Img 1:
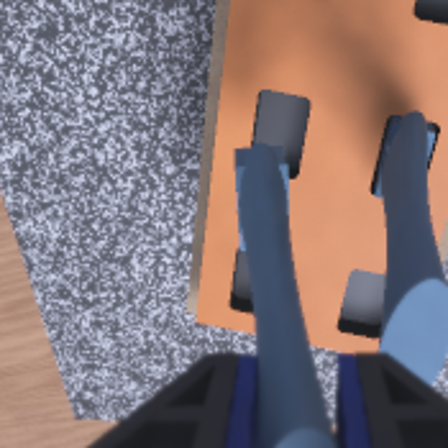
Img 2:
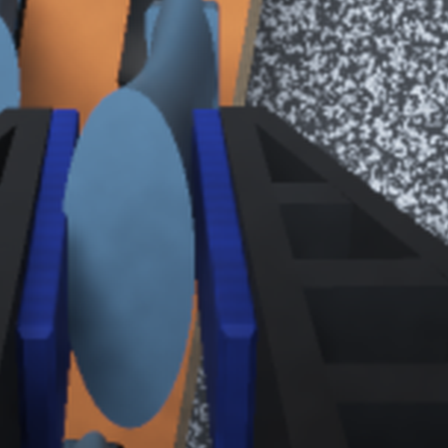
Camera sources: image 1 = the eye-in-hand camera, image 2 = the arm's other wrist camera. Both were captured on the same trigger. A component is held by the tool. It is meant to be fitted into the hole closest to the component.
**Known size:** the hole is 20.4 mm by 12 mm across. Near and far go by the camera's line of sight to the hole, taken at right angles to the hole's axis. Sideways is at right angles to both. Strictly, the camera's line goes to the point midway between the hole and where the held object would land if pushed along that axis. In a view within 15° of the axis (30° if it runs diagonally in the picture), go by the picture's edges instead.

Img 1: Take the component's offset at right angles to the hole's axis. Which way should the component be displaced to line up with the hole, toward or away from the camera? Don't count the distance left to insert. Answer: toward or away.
toward
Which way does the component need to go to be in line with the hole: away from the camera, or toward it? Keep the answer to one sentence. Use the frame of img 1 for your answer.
It needs to go toward the camera.
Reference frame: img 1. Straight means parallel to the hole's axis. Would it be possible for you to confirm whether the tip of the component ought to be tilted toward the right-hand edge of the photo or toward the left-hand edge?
It ought to be tilted toward the right-hand edge.
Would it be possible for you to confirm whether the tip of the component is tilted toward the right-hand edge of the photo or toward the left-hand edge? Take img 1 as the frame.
It is tilted toward the left-hand edge.
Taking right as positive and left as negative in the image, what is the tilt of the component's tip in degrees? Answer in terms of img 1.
-13°
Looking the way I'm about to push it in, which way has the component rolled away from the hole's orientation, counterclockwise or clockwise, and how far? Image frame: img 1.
Counterclockwise, 10°.
